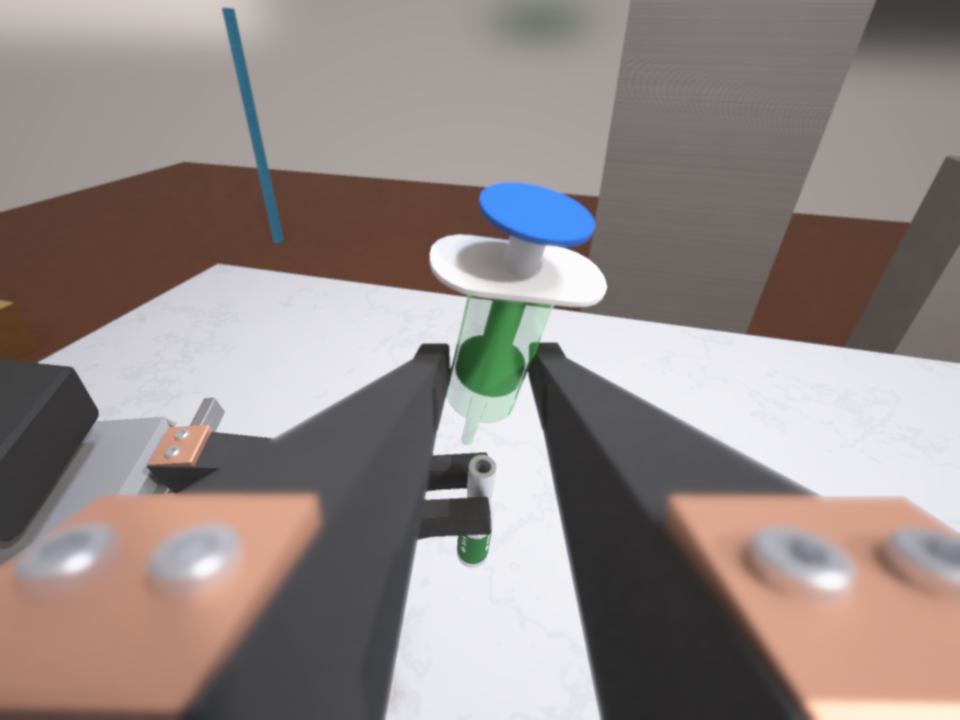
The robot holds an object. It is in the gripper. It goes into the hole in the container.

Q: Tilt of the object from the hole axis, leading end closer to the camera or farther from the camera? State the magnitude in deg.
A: Closer, 0.9°

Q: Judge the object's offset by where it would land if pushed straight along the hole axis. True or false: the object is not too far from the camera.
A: False

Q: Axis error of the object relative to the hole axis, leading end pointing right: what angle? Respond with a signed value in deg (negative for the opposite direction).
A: -7.8

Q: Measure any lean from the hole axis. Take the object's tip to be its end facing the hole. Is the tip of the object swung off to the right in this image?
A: No.
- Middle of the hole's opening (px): (483, 466)
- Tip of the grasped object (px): (466, 440)
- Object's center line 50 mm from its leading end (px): (500, 329)
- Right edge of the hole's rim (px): (491, 467)
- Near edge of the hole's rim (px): (482, 473)
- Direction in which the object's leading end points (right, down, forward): [-0.19, 0.71, 0.67]
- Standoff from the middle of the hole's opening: 5 mm
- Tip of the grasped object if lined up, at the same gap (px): (484, 456)
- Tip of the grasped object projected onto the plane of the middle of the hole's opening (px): (466, 450)
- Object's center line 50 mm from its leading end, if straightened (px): (475, 327)
